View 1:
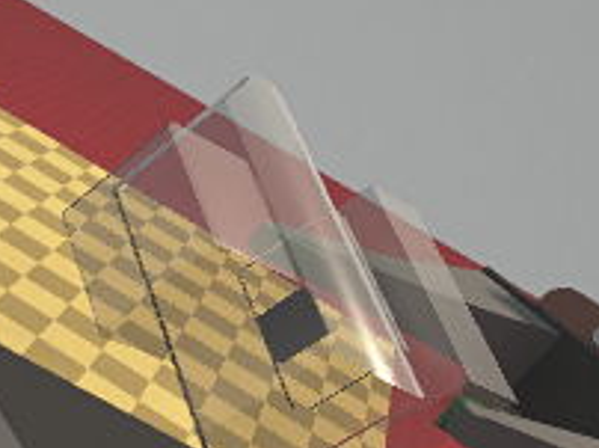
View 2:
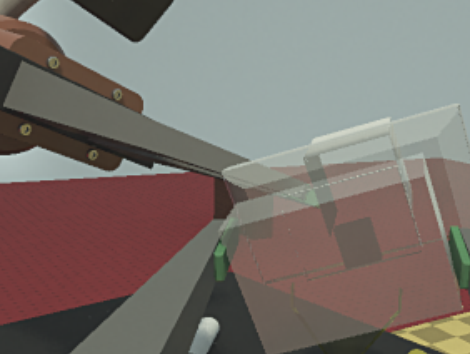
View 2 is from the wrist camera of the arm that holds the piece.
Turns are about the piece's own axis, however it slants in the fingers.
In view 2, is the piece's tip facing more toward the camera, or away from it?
away
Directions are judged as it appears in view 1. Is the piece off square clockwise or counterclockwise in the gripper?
clockwise
